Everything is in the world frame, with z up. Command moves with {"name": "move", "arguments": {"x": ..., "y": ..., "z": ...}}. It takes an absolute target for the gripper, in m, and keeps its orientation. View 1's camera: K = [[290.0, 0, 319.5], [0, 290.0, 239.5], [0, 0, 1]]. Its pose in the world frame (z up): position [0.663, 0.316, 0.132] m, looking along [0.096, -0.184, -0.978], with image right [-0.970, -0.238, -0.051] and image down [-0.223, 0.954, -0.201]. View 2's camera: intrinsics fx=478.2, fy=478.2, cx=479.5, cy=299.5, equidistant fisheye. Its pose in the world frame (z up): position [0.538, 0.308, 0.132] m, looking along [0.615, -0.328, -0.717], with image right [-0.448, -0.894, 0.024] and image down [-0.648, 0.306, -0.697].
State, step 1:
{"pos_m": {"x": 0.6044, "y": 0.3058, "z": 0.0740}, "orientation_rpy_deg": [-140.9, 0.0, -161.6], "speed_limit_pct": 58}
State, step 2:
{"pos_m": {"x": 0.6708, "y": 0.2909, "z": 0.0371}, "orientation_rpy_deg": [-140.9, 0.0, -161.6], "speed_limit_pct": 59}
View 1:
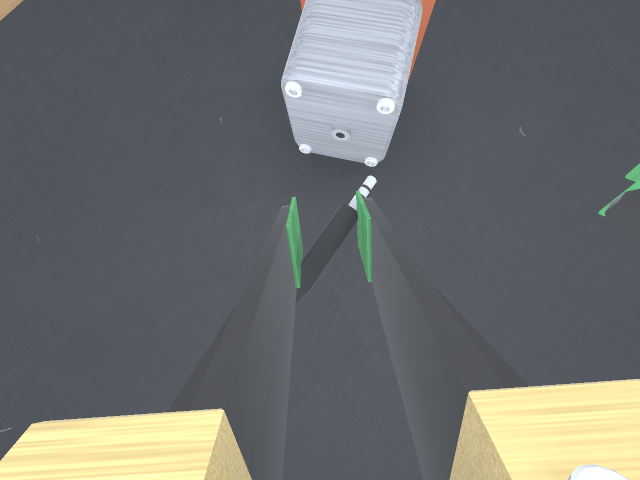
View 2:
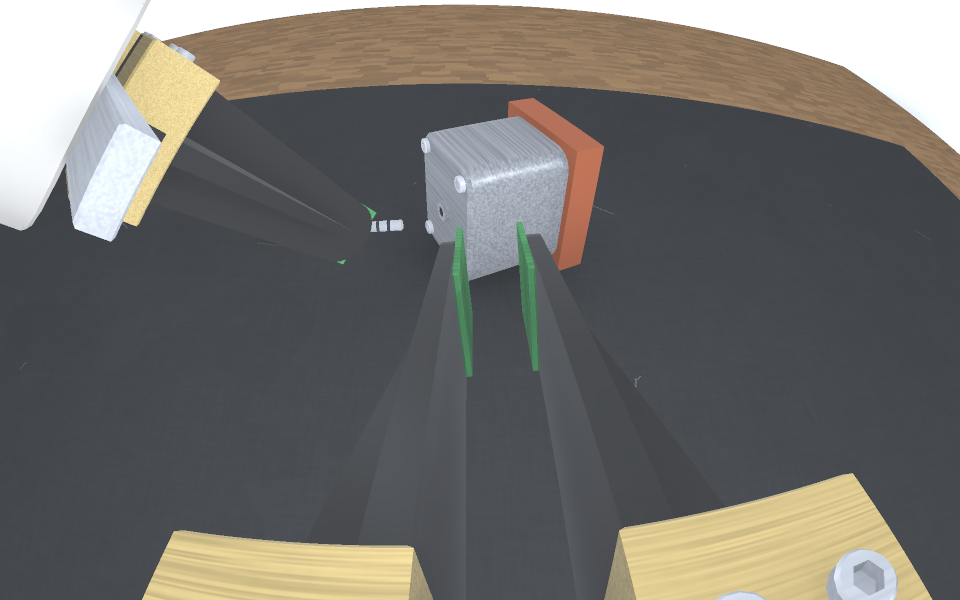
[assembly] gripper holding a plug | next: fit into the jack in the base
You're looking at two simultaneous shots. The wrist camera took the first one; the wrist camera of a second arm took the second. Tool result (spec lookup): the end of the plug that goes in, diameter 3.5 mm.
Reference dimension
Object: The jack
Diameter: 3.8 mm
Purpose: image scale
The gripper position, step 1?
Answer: {"x": 0.6044, "y": 0.3058, "z": 0.0740}
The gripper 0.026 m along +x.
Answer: {"name": "move", "arguments": {"x": 0.6968, "y": 0.2909, "z": 0.0371}}
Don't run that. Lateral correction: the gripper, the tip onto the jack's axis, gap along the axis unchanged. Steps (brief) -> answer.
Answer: Now at {"x": 0.6708, "y": 0.2909, "z": 0.0371}
Move by {"x": 0.0158, "y": 0.0000, "z": -0.0111}
x: 0.6708 + 0.0158 = 0.6866
y: 0.2909 + 0.0000 = 0.2909
z: 0.0371 - 0.0111 = 0.0260
Answer: {"name": "move", "arguments": {"x": 0.6866, "y": 0.2909, "z": 0.0260}}
